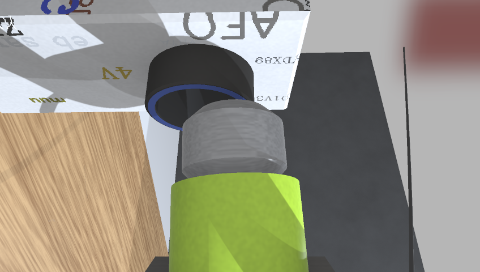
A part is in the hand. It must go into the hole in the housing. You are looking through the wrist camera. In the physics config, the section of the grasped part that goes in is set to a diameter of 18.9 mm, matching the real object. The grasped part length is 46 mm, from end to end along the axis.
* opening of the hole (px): (200, 112)
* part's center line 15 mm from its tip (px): (235, 192)
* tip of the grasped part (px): (232, 114)
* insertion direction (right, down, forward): [-0.01, -0.92, 0.40]
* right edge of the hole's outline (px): (244, 113)
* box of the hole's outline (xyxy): [155, 88, 244, 130]

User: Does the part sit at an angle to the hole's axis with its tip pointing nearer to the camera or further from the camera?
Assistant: nearer

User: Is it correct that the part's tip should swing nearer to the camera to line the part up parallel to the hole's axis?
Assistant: no

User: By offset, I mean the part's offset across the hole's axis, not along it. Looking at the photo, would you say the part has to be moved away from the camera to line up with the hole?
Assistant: Yes

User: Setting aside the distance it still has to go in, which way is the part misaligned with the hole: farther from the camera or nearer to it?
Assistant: Nearer

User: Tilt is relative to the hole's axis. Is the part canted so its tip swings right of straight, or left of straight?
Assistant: Left
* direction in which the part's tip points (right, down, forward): [-0.05, -0.94, 0.33]
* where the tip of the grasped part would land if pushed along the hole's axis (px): (232, 96)
